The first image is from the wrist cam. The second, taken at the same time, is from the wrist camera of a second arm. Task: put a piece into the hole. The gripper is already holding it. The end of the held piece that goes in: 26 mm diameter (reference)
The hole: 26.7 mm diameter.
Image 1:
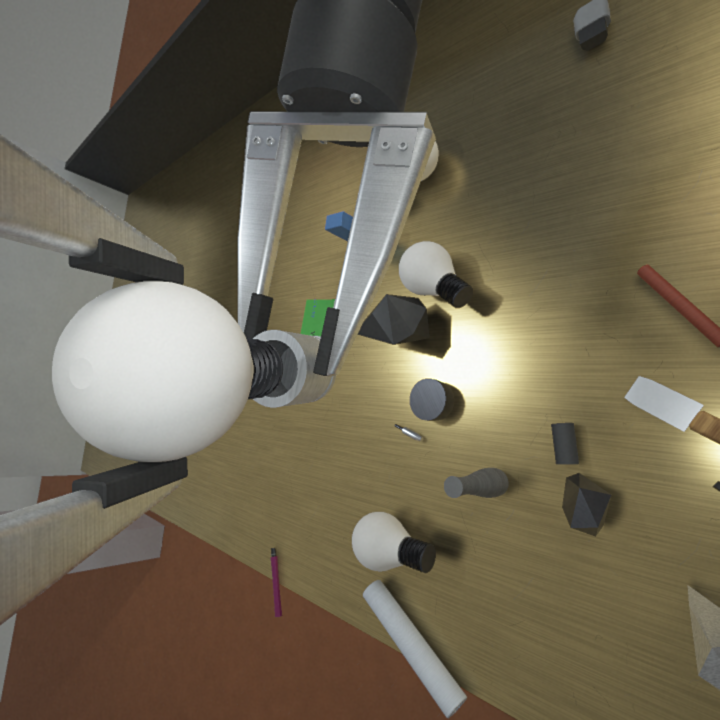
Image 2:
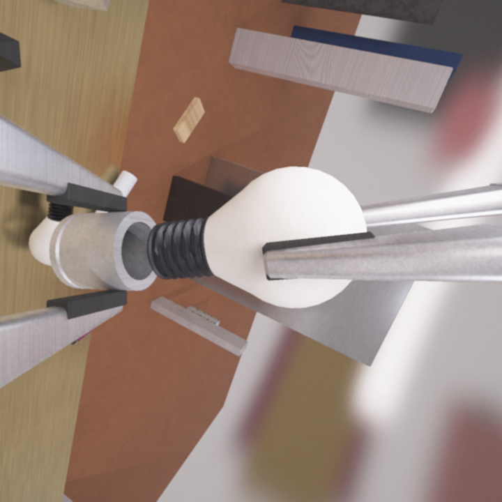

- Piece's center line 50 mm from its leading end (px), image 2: (272, 240)
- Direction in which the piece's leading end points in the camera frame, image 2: [-0.96, 0.09, 0.25]
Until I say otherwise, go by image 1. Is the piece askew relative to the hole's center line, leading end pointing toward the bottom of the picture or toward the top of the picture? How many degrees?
Up, 1°
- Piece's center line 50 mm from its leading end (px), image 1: (179, 370)
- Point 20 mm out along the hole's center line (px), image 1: (245, 368)
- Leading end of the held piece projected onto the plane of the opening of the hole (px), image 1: (272, 368)
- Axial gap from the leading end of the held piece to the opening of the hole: 10.9 mm
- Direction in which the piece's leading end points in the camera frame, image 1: [0.28, 0.00, 0.96]
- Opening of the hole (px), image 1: (272, 368)
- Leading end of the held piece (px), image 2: (162, 251)
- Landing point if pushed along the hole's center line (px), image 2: (141, 251)
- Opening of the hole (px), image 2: (141, 251)
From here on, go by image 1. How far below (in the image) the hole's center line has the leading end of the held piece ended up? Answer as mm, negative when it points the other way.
0.1
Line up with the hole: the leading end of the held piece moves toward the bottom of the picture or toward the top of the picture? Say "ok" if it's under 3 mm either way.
ok
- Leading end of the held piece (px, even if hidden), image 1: (258, 368)
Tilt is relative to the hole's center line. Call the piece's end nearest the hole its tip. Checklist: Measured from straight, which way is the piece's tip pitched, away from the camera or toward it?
The tip is pitched 5° away from the camera.
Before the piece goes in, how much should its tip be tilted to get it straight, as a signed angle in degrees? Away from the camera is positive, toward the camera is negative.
-5°
